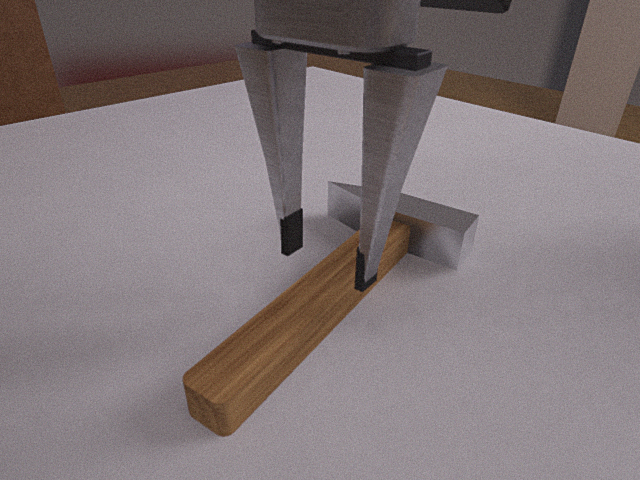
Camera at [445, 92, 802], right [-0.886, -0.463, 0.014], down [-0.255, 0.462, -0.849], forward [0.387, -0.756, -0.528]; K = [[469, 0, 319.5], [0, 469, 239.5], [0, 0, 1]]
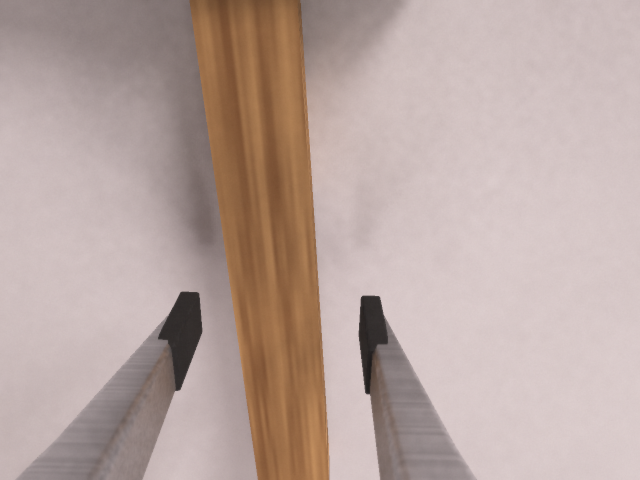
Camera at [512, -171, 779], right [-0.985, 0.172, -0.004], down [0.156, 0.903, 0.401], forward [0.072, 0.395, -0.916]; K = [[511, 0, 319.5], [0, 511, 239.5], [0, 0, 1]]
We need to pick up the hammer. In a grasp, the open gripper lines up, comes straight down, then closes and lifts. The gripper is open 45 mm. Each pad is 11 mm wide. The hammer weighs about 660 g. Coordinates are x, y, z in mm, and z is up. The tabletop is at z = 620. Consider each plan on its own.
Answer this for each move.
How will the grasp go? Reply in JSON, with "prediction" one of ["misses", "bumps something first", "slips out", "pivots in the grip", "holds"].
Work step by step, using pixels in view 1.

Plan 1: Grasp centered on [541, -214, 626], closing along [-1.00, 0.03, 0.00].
Open fingertips: [363, 211] and [418, 226]
Their height above the table: 6 mm
Way in: a finger hits the hammer at [355, 187].
Answer: {"prediction": "bumps something first"}

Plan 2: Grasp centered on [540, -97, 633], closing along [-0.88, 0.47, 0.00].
Open fingertips: [299, 277] and [344, 318]
Their height above the table: 13 mm
Way in: clear.
The fingers overlap it by 9 mm from their tips.
Width at the pads: 32 mm
Once gripped, the pads press on it about 20° from head-on.
Weight: about 660 g
Center of mass: [399, 229], 93 mm horizontally from the middle of where it's gripped
That's more twist than the pads can resist.
Answer: {"prediction": "pivots in the grip"}
